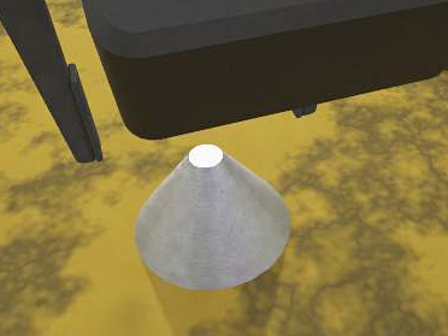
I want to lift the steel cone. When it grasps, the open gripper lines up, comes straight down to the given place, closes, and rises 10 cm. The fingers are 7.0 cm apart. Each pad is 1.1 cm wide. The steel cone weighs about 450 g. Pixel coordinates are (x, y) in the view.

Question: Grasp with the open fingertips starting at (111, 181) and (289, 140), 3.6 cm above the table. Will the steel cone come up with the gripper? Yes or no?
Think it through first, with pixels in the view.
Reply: Way in: clear.
The fingers overlap it by 0.4 cm from their tips.
They meet a corner or a slope.
That's too steep for friction to hold.
Answer: No
